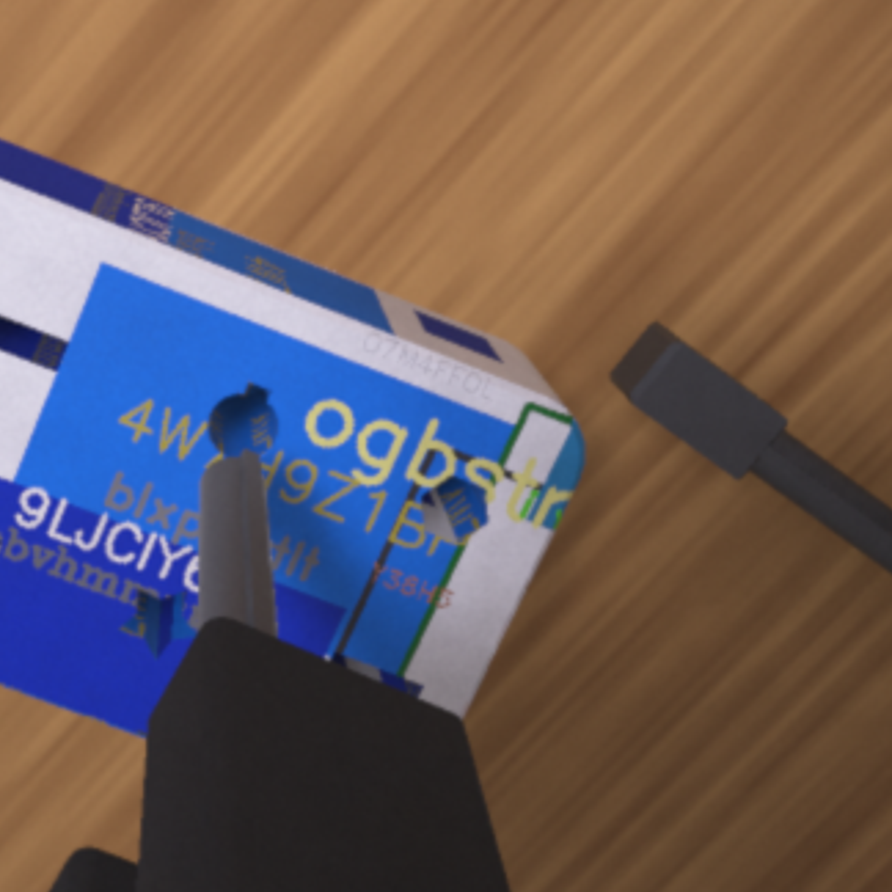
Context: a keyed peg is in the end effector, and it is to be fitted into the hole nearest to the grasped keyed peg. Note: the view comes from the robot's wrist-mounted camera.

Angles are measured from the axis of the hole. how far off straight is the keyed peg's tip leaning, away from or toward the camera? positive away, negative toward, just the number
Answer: -6°
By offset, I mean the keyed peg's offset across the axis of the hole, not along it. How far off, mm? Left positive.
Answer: 1.7 mm
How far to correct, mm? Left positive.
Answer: -1.7 mm
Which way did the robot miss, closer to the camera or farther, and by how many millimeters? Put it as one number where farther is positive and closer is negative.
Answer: +2.6 mm
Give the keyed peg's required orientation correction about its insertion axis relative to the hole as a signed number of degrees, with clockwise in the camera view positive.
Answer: -4°
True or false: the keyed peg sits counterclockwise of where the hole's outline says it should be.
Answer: False.
